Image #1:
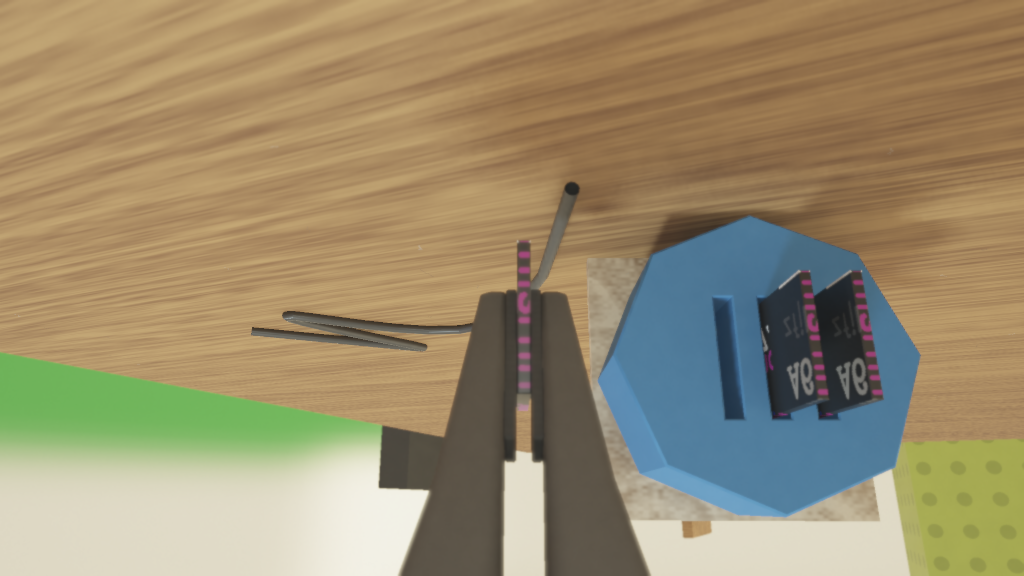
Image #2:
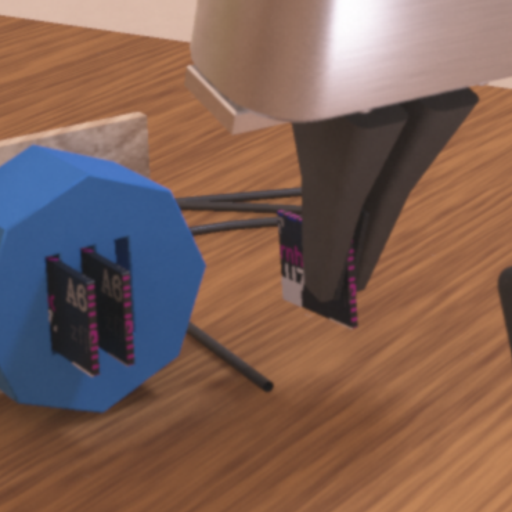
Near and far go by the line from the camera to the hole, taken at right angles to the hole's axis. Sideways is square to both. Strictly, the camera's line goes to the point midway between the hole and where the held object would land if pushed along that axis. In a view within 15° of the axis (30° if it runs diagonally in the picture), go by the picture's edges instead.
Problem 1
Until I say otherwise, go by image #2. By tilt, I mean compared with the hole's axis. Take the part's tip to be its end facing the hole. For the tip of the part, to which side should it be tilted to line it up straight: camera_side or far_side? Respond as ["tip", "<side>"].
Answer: ["tip", "camera_side"]
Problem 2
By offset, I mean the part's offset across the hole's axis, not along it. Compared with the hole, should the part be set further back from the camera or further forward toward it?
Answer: Further forward
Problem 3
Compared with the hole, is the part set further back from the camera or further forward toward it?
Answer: Further back
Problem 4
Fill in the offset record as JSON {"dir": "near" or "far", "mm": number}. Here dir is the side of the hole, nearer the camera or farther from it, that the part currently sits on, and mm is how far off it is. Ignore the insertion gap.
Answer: {"dir": "far", "mm": 33.9}
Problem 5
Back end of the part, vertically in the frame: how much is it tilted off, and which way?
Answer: 2°, up
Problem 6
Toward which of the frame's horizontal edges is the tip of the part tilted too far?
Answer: Toward the bottom edge
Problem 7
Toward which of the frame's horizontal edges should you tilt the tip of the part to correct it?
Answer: Toward the top edge
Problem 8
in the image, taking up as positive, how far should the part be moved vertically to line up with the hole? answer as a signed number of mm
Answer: -26.5 mm
